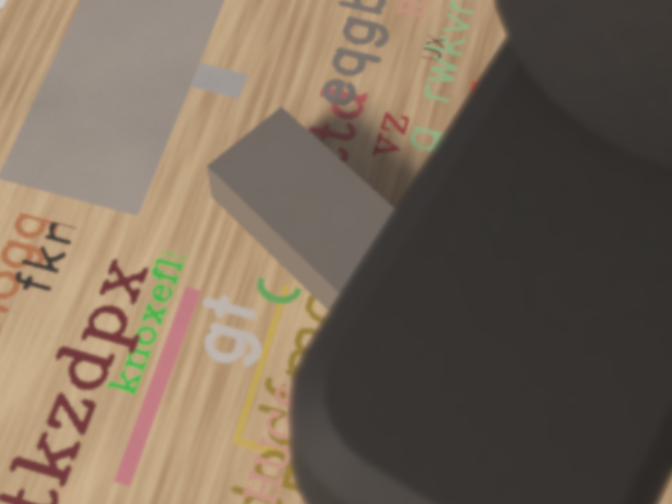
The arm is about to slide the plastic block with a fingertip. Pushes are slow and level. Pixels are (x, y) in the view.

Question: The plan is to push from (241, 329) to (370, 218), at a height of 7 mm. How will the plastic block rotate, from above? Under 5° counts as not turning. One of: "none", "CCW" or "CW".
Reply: CCW
